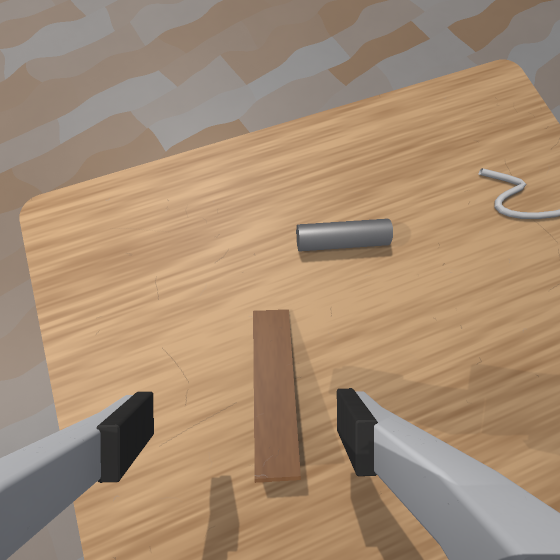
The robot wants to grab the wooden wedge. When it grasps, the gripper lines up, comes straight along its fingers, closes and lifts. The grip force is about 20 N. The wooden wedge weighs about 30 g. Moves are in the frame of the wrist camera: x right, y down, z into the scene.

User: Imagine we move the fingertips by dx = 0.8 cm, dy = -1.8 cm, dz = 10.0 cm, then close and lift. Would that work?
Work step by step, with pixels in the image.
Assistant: Open fingertips: (220, 329) and (323, 328)
Their height above the table: 0.8 cm
Way in: clear.
The fingers overlap it by 0.3 cm from their tips.
Width at the pads: 2.6 cm
Once gripped, the pads press on it head-on.
Weight: about 30 g
Center of mass: (274, 406)
The pads can hold that.
Answer: Yes.
